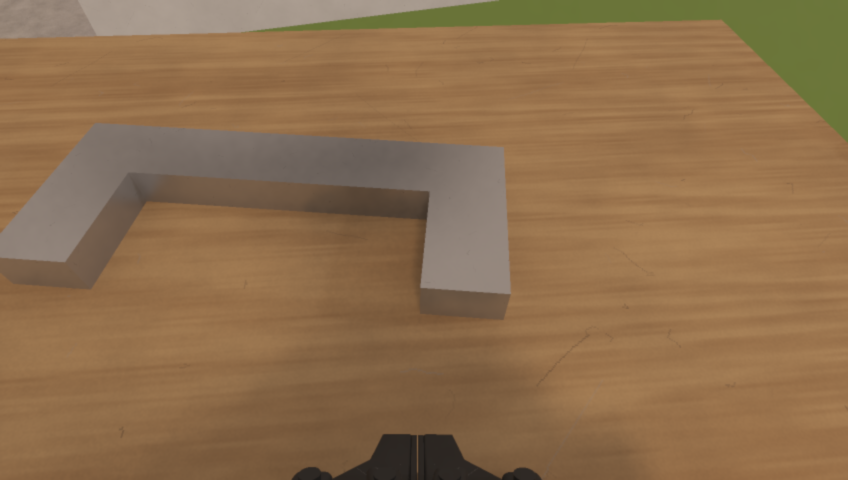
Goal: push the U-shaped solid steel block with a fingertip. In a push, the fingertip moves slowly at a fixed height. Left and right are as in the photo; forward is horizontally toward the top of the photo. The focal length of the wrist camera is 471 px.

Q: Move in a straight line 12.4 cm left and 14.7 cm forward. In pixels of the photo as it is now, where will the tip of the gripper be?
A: (140, 110)

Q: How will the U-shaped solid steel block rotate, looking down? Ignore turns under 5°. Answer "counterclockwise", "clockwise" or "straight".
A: clockwise
